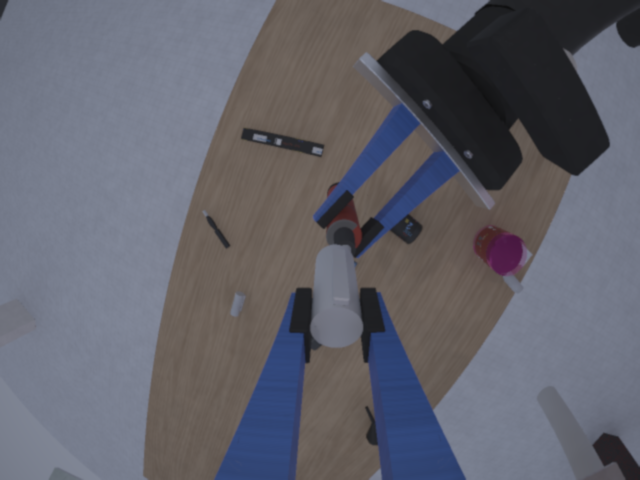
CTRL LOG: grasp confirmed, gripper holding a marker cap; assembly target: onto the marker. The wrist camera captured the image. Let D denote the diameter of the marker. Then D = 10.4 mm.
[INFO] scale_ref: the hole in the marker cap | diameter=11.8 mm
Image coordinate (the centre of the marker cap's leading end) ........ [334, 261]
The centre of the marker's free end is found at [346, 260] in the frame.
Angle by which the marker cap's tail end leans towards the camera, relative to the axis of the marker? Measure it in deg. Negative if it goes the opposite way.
0
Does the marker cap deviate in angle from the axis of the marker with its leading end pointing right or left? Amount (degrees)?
0 deg
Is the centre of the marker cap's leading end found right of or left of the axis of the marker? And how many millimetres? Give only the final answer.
4.9 mm left
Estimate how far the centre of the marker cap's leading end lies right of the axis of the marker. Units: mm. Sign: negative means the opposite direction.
-4.9
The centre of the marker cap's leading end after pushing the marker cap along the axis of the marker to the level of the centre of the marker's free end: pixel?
[334, 260]
